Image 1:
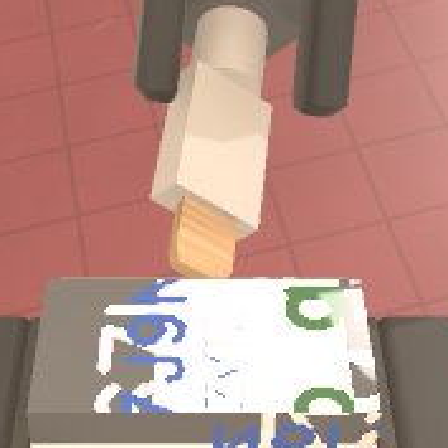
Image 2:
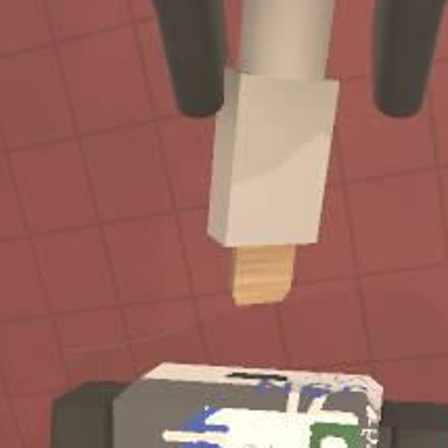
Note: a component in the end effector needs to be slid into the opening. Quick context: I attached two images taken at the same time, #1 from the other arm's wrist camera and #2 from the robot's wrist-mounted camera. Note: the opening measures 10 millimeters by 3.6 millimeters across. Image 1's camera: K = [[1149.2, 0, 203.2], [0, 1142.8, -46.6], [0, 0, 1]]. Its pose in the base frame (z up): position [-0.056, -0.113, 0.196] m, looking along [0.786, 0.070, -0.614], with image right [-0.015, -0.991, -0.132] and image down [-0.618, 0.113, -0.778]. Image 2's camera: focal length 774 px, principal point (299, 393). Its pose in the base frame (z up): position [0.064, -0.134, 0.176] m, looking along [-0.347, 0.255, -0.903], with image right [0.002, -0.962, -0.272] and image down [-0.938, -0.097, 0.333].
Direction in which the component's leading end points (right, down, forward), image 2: [-0.13, 0.88, 0.46]
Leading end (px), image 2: (255, 300)
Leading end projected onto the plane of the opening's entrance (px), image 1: (194, 341)
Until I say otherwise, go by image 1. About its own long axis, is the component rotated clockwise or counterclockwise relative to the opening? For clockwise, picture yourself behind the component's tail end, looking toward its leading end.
Counterclockwise
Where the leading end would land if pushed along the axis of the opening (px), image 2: (254, 371)
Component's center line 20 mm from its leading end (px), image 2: (270, 163)
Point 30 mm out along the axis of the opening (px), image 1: (203, 159)
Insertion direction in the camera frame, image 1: [0.00, 0.53, -0.85]
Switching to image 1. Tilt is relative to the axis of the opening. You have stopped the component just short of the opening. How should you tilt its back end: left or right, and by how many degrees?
Left, 7.4°
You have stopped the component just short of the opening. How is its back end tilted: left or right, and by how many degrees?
Right, 7.4°
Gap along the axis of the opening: 10.9 mm
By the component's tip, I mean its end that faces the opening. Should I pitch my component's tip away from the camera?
No.
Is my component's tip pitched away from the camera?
Yes.
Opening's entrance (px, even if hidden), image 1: (203, 324)
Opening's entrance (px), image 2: (257, 376)
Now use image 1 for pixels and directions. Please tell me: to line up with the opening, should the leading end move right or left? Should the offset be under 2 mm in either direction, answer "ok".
ok
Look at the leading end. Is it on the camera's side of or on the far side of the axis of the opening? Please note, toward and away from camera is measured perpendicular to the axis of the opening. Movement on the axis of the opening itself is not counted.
Far side
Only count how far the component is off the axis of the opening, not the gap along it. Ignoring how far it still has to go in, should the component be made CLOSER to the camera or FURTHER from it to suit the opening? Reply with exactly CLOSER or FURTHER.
CLOSER
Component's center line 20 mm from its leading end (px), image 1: (213, 152)
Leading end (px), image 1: (195, 274)
